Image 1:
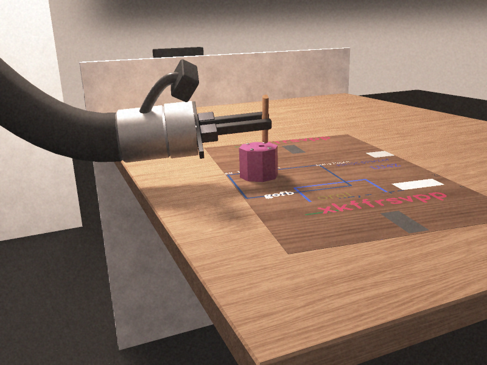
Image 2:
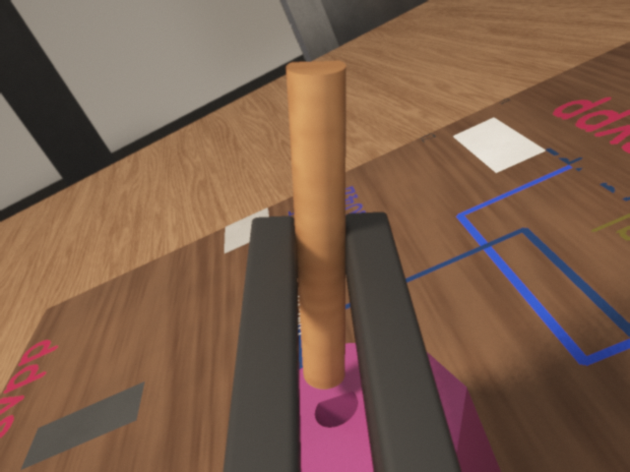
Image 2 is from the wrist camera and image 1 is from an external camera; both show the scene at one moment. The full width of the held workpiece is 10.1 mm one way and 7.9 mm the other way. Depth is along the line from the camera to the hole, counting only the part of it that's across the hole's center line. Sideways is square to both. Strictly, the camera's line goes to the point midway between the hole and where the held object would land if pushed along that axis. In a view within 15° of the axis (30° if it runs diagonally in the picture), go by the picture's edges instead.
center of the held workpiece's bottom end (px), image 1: (265, 140)
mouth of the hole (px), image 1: (262, 145)
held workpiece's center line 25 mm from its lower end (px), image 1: (265, 126)
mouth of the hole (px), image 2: (336, 407)
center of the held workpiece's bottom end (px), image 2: (324, 373)
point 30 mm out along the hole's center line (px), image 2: (282, 316)
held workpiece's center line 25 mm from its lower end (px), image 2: (322, 291)
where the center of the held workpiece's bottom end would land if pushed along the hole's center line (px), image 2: (335, 392)
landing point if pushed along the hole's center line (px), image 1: (265, 145)
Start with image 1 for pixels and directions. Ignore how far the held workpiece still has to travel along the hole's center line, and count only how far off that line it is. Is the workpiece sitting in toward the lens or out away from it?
out
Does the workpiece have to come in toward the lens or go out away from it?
in
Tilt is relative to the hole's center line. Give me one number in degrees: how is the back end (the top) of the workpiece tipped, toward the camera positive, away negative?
+22°
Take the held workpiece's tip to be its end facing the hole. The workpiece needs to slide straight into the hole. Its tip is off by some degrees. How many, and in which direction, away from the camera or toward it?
22 degrees, away from the camera.
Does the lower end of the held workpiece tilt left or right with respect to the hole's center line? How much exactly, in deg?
1 degree left
